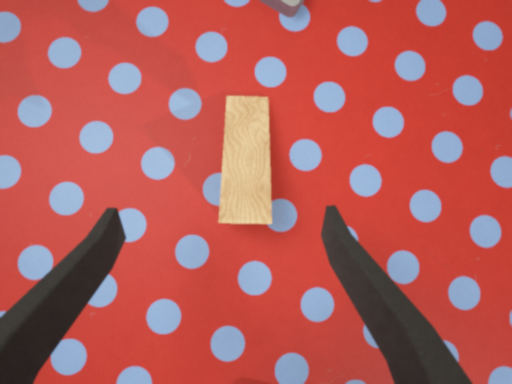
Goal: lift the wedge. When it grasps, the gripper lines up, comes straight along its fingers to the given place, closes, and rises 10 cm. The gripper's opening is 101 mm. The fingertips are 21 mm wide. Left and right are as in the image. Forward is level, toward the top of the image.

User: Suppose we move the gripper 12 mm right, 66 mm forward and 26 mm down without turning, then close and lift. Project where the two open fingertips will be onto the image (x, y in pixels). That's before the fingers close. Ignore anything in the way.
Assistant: (163, 112) and (329, 112)

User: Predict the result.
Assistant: The fingers miss it, and close on air.
